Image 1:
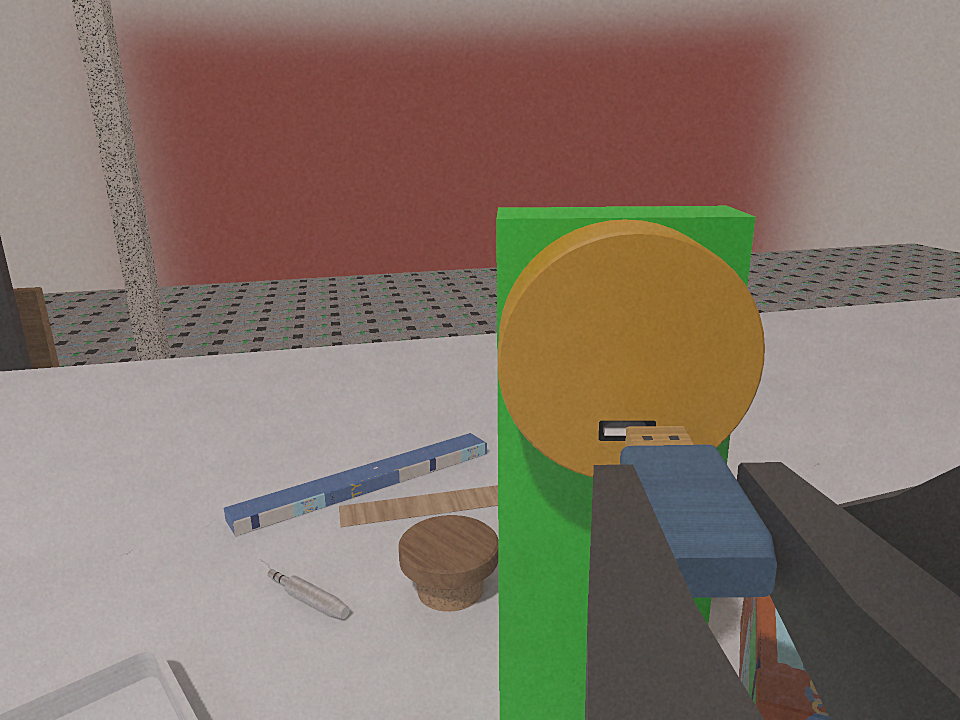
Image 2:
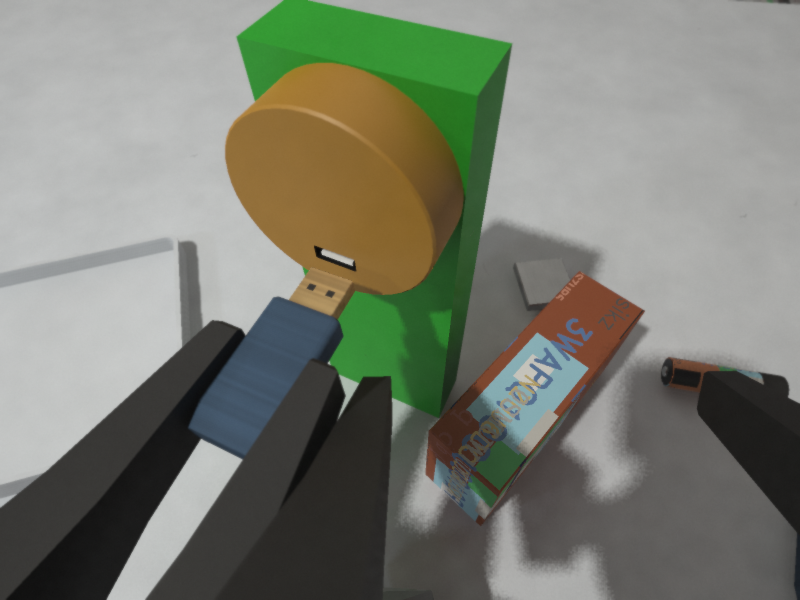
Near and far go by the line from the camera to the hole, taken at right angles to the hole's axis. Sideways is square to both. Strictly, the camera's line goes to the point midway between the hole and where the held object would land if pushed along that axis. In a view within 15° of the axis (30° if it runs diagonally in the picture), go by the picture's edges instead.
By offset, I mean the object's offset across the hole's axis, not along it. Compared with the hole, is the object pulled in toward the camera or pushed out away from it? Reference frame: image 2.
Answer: Pulled in
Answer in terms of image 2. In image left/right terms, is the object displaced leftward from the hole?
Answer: No
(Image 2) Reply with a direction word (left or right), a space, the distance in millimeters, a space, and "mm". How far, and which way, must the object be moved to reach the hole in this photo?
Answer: left 2.7 mm
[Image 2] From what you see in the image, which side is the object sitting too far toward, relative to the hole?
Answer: The right
